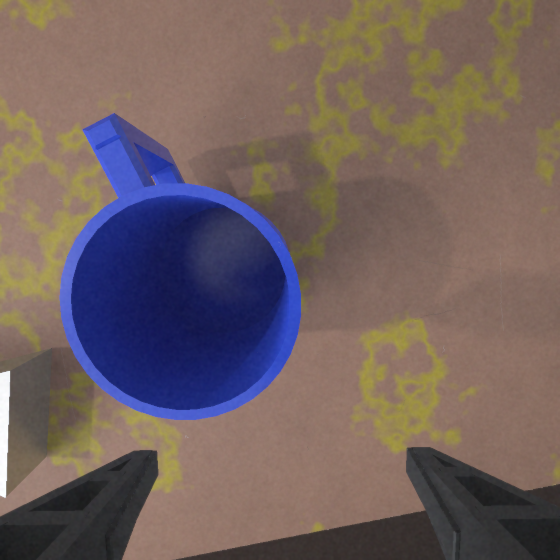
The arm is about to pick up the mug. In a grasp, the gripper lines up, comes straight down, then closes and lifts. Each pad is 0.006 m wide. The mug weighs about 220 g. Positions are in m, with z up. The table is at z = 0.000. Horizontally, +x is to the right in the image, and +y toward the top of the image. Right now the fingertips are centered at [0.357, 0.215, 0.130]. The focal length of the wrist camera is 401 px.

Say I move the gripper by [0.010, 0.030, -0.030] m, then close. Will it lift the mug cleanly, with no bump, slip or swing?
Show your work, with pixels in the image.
Open fingertips: [214, 313] and [411, 311]
Their height above the table: 0.101 m
Way in: clear.
Between the pads: nothing. They close 0.003 m short of it.
Answer: No.
